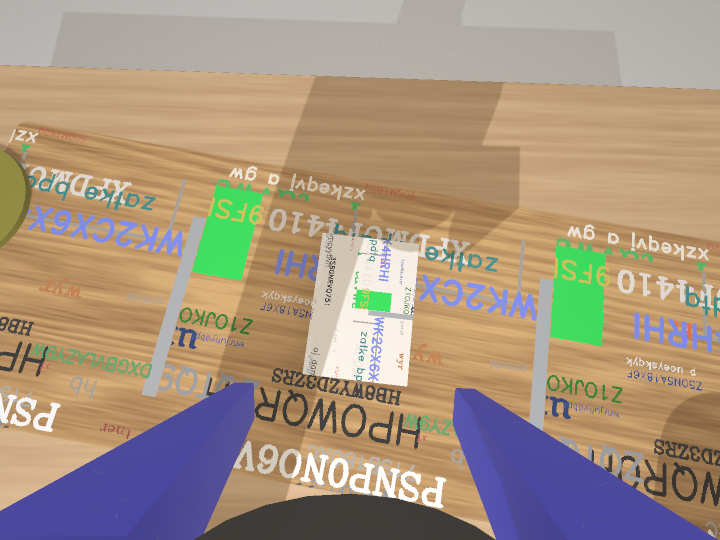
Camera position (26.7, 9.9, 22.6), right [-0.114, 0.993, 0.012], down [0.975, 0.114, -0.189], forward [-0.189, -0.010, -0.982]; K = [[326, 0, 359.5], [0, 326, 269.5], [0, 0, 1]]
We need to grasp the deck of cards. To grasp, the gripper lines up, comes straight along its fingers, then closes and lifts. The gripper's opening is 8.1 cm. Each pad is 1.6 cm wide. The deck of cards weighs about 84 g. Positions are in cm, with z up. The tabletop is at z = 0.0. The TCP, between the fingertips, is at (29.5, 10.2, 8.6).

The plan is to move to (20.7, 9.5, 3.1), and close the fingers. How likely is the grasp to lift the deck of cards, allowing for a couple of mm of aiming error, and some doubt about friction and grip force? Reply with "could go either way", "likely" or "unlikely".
unlikely

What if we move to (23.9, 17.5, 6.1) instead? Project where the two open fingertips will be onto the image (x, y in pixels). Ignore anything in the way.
(430, 292) and (588, 297)

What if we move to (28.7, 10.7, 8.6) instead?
(269, 381) and (467, 386)

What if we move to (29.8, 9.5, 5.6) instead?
(258, 394) and (422, 398)

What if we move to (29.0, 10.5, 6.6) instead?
(276, 380) and (448, 384)
